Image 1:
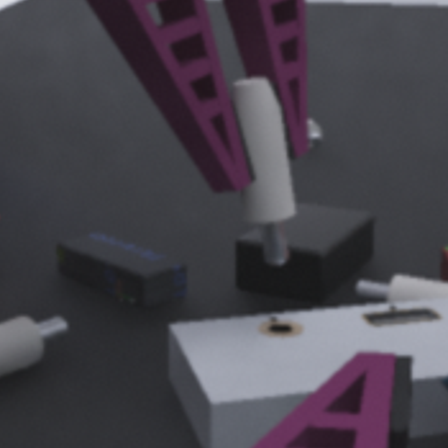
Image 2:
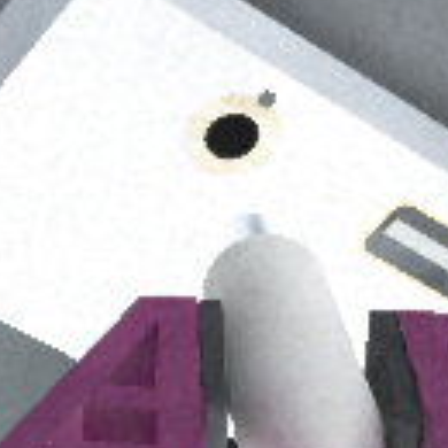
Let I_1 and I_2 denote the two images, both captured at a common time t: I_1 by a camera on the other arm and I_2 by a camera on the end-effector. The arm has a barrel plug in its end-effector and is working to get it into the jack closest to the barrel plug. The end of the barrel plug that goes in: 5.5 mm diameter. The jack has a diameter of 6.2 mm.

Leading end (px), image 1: [277, 261]
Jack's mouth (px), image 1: [280, 328]
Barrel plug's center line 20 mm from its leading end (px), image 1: [264, 178]
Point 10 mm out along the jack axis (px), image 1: [281, 288]
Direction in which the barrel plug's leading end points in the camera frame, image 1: [0.14, 0.97, 0.18]
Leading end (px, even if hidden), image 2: [247, 232]
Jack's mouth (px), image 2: [231, 136]
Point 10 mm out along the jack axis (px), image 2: [250, 191]
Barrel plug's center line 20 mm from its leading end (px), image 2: [280, 341]
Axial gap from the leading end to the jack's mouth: 17.0 mm
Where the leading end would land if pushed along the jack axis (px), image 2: [215, 136]
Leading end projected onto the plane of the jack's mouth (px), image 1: [275, 330]
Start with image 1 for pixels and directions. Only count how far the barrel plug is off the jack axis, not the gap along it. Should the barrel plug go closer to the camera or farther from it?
Farther
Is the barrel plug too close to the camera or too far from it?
Too close
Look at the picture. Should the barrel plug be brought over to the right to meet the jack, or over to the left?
right
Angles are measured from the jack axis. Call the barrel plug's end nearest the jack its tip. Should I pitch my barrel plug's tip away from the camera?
Yes.
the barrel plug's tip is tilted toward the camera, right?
yes
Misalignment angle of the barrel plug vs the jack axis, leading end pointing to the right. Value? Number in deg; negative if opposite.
9.6
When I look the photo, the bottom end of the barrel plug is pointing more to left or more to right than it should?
right
